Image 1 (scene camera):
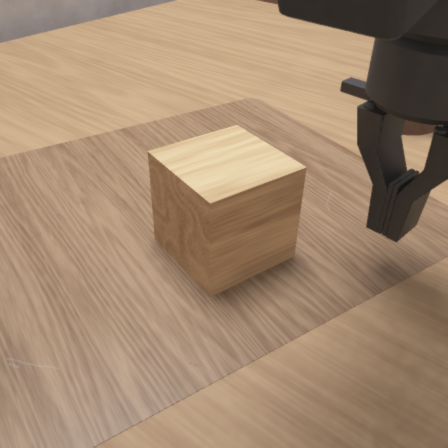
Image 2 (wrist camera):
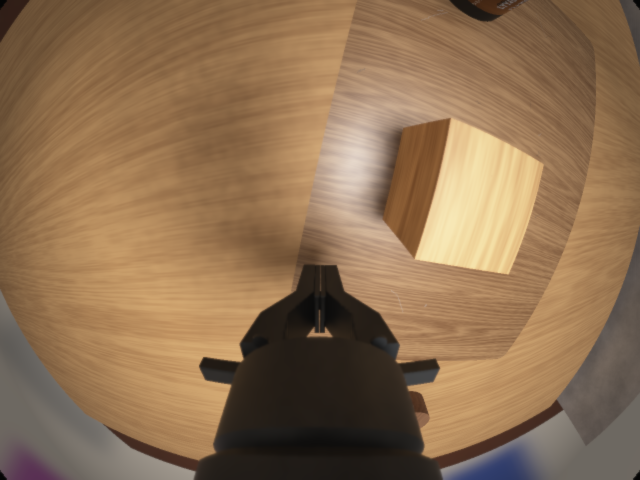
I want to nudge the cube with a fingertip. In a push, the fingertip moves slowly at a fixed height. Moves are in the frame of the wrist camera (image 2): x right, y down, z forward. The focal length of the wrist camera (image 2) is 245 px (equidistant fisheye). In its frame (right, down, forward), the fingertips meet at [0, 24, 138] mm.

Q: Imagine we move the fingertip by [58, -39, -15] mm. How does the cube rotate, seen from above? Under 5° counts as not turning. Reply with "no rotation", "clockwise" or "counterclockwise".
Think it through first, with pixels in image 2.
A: The push goes from [320, 282] to [427, 212].
In image 2, it goes mostly right.
The center of mass is at [457, 193].
The push's line passes through the center of mass.
Pushing right, through the center of mass, slides it with almost no turn.
Answer: no rotation
